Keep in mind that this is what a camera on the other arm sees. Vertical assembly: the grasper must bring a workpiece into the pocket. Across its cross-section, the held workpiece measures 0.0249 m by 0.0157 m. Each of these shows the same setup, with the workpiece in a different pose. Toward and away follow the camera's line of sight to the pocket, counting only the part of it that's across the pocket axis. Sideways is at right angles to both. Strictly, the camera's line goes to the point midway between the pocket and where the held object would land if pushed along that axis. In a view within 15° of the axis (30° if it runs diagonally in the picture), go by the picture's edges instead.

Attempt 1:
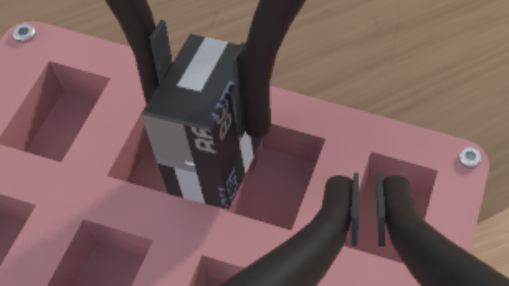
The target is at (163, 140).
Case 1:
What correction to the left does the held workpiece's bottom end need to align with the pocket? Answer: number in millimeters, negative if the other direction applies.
+12
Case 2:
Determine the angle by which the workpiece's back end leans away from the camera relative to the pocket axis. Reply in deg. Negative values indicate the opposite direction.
+6.8
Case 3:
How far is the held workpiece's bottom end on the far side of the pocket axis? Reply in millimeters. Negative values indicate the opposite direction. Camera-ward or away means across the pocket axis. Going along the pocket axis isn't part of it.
-12
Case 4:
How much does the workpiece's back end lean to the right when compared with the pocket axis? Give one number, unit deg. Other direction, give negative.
-0.2

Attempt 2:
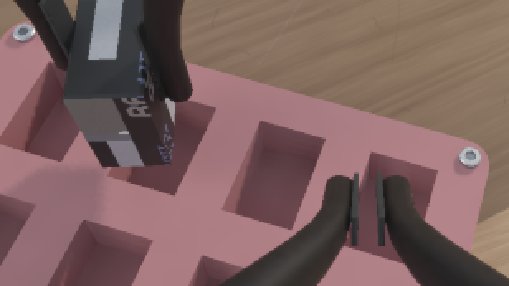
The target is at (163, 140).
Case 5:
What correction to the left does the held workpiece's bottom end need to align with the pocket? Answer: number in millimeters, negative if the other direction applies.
-3
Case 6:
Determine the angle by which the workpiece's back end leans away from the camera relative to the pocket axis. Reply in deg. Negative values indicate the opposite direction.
-2.0
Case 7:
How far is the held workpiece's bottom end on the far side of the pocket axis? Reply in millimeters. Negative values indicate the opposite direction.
-1
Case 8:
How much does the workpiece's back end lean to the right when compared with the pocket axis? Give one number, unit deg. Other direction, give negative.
-2.0

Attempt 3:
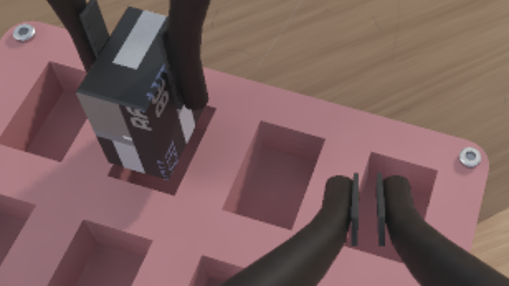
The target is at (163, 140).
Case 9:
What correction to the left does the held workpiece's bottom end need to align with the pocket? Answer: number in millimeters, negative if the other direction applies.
0
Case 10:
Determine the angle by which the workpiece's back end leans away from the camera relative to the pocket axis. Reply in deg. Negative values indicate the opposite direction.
0.0
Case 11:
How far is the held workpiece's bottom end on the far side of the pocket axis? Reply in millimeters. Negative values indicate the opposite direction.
0
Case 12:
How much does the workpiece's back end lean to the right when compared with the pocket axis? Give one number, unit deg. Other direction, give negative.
0.0

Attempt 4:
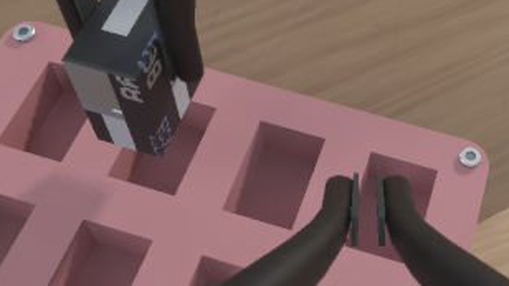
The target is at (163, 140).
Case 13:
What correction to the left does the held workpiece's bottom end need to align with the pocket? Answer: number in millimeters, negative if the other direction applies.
0
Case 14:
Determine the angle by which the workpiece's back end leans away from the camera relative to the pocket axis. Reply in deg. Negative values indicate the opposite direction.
0.0
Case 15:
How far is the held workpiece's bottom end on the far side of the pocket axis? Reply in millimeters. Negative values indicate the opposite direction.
0
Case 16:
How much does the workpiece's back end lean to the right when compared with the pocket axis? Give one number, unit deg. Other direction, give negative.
0.0

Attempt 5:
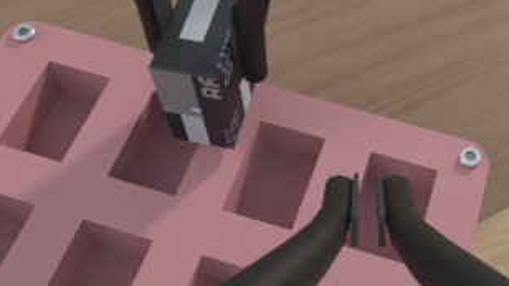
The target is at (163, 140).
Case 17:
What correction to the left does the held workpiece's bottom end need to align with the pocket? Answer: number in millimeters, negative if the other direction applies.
+16
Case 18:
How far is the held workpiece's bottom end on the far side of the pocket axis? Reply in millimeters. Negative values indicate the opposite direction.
+5
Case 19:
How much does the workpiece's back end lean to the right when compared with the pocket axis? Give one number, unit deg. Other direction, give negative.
-1.9
